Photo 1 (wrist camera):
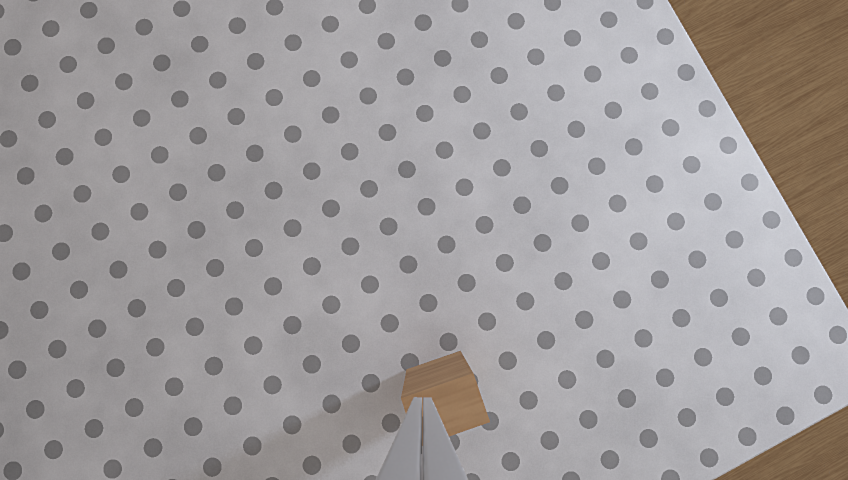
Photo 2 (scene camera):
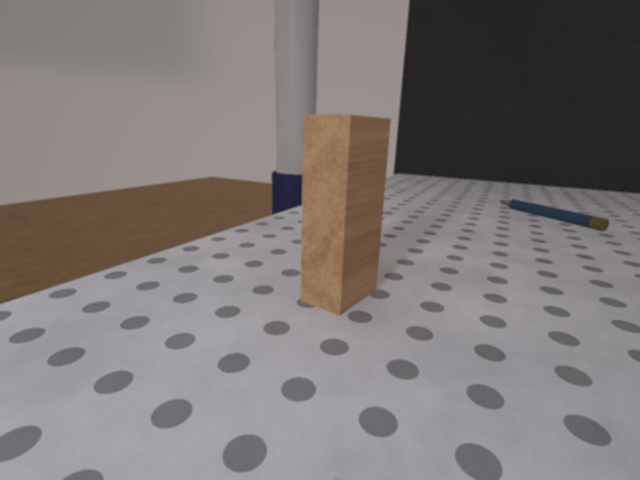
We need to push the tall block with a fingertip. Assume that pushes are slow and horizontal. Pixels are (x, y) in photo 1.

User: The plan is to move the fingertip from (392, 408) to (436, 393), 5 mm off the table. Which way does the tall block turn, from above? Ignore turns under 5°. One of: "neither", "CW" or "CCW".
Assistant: CCW
